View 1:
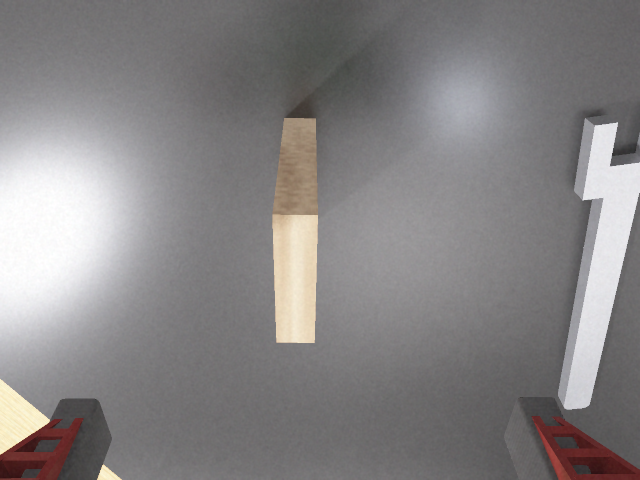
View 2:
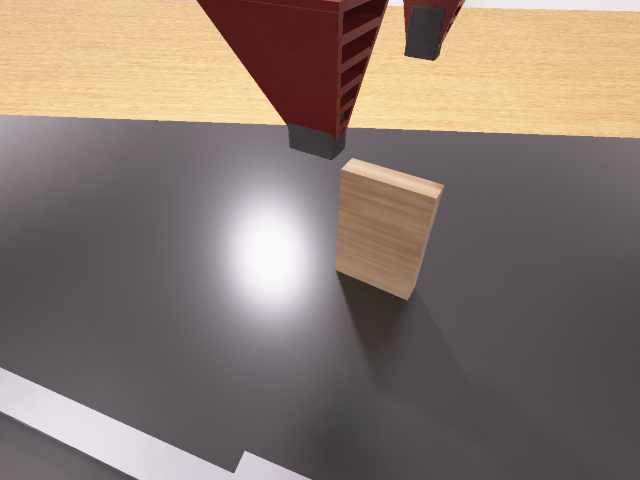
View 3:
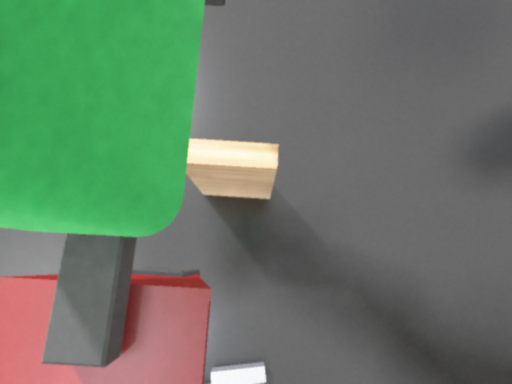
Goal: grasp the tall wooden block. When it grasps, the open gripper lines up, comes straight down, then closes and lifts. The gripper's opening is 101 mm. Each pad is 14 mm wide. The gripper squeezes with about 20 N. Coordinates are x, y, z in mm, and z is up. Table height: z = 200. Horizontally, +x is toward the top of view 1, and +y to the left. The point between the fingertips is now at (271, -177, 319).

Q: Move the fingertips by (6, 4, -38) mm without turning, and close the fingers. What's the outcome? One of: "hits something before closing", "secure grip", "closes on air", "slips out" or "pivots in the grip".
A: closes on air

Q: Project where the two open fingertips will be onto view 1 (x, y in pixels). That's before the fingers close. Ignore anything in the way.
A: (131, 300) and (461, 300)

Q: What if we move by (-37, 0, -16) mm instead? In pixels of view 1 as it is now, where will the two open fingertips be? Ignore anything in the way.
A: (151, 450) and (468, 448)

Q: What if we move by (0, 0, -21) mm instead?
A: (131, 356) and (485, 355)

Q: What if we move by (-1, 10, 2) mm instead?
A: (63, 431) and (470, 429)

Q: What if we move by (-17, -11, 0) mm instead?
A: (161, 458) and (535, 456)

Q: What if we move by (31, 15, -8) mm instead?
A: (23, 302) and (462, 302)
